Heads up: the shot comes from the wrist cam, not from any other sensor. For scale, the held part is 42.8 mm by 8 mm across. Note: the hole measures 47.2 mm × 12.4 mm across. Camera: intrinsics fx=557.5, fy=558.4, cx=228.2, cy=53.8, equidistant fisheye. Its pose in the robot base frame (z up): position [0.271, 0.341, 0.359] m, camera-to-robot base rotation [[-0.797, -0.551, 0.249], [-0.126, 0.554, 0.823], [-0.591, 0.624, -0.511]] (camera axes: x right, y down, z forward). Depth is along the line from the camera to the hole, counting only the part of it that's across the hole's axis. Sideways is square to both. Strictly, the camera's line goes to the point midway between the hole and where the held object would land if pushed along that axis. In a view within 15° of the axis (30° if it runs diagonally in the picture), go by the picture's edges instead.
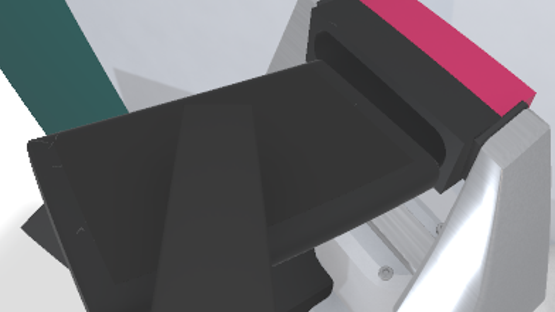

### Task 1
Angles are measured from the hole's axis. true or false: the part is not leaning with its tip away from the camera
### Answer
false
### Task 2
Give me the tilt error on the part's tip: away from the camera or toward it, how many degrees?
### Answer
Away from the camera, 4°
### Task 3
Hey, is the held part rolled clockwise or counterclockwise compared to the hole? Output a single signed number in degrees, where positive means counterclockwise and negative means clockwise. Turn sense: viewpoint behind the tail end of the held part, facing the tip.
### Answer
+5
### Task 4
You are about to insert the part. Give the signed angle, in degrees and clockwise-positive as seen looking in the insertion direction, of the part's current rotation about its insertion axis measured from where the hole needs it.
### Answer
-5°
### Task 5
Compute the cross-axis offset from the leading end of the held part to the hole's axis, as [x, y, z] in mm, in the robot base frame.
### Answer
[5.4, 5.3, -2.3]
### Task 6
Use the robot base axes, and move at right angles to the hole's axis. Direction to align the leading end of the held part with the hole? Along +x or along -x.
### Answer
+x
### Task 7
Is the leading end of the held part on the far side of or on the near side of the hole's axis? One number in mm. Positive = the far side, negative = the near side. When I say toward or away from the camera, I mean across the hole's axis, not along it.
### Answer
-6.7
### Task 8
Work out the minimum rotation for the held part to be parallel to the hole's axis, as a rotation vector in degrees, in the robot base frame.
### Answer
[-5, -4, 2]
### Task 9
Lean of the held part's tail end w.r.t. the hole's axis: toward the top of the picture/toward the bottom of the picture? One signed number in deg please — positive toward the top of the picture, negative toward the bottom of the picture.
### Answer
+5
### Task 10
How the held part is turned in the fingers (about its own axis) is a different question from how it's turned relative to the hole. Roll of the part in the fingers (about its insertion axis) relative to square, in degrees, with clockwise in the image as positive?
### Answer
-5°
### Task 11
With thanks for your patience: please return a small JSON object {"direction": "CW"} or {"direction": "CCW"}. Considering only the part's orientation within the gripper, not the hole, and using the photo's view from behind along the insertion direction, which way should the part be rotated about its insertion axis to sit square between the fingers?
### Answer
{"direction": "CW"}
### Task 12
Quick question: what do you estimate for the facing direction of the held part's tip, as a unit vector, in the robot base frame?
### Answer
[-0.47, 0.12, -0.88]
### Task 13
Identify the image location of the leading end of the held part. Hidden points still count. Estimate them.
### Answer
(372,118)
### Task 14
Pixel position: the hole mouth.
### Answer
(374,96)
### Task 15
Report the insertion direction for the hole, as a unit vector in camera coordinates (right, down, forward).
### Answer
[0.86, -0.33, 0.38]
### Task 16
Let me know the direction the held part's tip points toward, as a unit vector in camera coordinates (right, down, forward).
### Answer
[0.88, -0.22, 0.43]
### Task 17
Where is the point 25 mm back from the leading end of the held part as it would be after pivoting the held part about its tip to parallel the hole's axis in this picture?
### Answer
(278,167)
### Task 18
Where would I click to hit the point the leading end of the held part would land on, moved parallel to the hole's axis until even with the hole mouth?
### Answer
(397,105)
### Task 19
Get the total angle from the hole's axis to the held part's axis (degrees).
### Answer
7 deg
